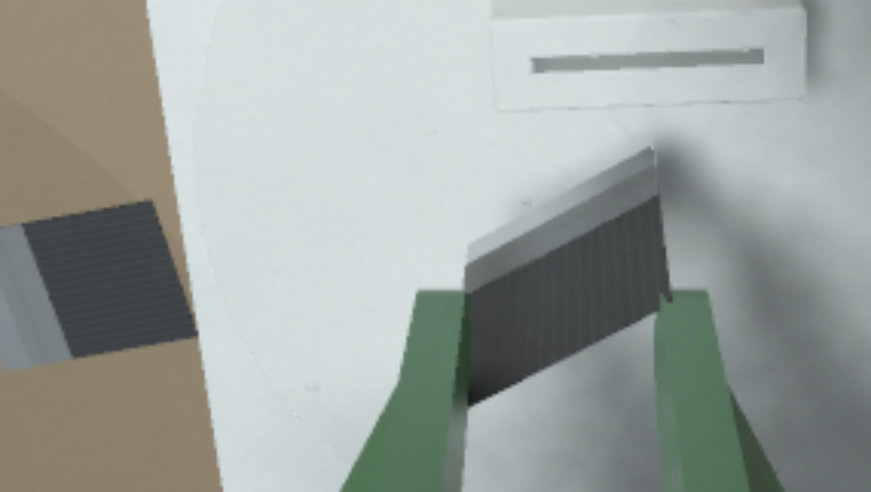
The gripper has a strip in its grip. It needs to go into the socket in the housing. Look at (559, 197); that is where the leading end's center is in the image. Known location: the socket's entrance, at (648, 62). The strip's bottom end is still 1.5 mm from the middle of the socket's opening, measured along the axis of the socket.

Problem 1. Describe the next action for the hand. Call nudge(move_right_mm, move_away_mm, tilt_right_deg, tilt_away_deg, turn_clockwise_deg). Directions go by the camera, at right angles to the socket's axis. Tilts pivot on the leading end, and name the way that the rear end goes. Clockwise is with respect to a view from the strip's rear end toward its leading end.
nudge(9.6, -13.9, 0, 0, 29)
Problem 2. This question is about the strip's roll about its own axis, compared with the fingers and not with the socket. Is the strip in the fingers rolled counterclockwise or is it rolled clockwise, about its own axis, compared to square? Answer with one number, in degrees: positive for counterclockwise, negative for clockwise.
31.3
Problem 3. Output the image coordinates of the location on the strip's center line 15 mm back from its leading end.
(559, 276)
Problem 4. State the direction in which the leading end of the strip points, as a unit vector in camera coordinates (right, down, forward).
[0.00, -0.36, 0.93]
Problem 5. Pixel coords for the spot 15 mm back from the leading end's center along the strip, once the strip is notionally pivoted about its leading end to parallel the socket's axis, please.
(559, 276)
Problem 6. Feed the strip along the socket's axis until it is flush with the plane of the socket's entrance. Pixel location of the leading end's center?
(559, 190)
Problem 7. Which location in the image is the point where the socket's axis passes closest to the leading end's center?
(648, 68)
